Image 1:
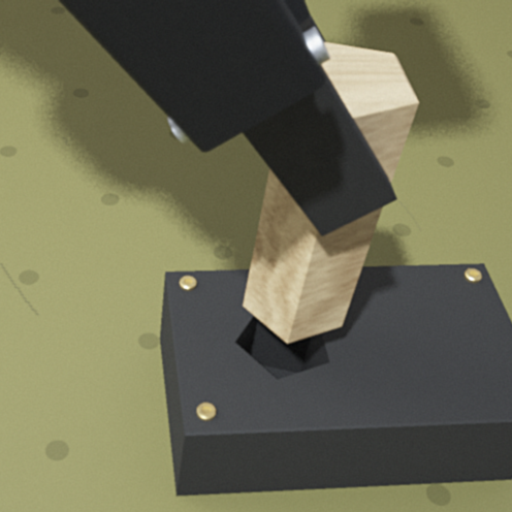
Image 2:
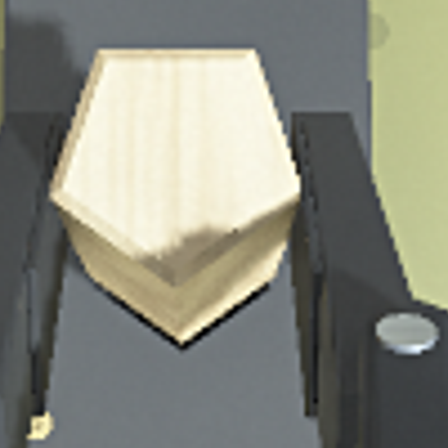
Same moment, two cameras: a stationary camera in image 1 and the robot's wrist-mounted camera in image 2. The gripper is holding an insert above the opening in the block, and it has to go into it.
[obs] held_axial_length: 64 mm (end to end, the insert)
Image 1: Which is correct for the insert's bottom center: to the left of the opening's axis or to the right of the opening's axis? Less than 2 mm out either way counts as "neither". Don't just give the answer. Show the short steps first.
Bottom at [293, 307], opening at [284, 340]
Gap along the axis ≈ 12.5 mm
Pushed straight in, it lands at [284, 340]
Its miss has a component of 0.1 px to the right
Scale that way ≈ 4.07 px/mm
Offset = 0.1 / 4.07 = 0.0 mm
=> neither
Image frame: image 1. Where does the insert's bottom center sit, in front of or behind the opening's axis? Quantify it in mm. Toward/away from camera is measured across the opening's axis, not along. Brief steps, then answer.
Bottom at [293, 307], opening at [284, 340]
Gap along the axis ≈ 12.5 mm
Pushed straight in, it lands at [284, 340]
Its miss has a component of 0.0 px away from the viewer
Scale that way ≈ 3.07 px/mm
Offset = 0.0 / 3.07 = 0.0 mm
=> 0.0 mm
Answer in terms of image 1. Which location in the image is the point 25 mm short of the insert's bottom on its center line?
[313, 231]
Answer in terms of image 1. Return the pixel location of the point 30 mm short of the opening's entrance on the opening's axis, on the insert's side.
[306, 255]
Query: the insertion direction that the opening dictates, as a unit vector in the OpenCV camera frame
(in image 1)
[-0.04, 0.65, 0.76]
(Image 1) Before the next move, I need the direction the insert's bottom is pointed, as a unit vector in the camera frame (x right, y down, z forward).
[-0.04, 0.65, 0.76]
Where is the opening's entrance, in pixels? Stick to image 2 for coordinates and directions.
[182, 260]
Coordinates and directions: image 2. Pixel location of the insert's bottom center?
[182, 248]
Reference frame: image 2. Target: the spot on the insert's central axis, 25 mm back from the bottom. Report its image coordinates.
[180, 218]
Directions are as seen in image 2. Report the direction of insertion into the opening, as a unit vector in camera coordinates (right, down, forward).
[0.00, 0.25, 0.97]
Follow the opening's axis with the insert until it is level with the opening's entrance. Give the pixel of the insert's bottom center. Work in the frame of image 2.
[182, 260]
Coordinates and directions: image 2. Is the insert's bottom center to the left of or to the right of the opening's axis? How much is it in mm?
0.0 mm
